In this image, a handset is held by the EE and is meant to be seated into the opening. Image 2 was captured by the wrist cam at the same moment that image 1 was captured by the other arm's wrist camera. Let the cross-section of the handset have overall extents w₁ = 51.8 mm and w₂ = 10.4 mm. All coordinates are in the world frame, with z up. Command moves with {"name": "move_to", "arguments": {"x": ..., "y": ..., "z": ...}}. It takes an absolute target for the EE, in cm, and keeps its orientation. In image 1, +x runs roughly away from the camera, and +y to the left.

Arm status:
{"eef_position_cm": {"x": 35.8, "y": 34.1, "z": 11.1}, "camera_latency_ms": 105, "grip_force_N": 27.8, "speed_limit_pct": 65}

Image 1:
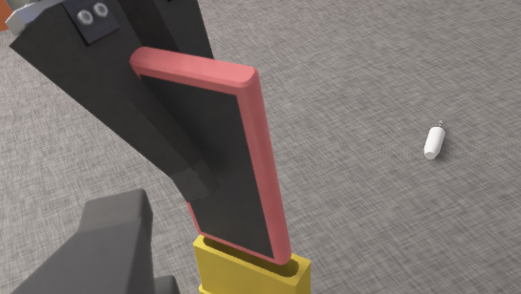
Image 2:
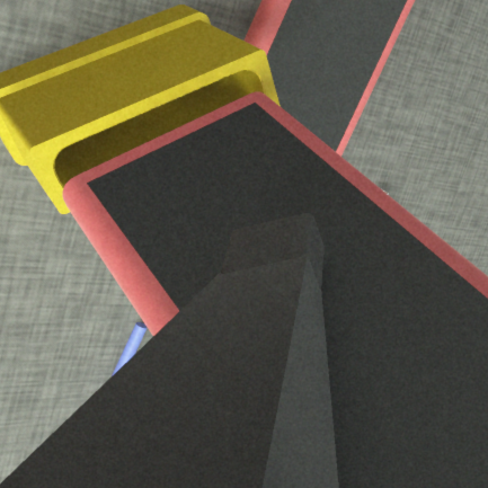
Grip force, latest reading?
27.8 N
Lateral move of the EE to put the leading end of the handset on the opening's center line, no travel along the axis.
{"name": "move_to", "arguments": {"x": 35.7, "y": 33.8, "z": 11.1}}
